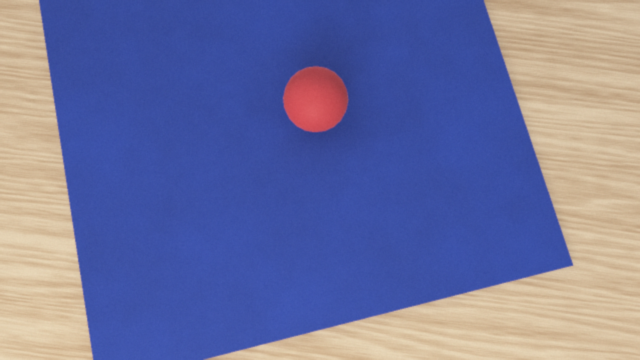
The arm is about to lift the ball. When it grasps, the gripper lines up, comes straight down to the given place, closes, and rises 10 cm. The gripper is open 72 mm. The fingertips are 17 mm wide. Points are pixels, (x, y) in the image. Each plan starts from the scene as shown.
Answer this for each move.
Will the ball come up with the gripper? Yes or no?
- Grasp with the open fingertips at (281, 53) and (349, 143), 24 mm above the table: Yes
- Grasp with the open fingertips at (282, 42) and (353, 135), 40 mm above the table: No
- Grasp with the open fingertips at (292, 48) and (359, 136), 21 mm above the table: Yes
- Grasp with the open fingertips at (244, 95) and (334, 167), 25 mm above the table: No
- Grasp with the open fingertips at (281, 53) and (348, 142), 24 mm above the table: Yes
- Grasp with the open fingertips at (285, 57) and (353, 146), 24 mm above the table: Yes
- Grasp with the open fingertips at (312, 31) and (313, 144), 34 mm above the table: No
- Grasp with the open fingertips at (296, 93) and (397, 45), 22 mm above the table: No
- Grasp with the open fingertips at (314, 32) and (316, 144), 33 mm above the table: No
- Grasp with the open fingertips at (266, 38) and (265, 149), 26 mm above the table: No
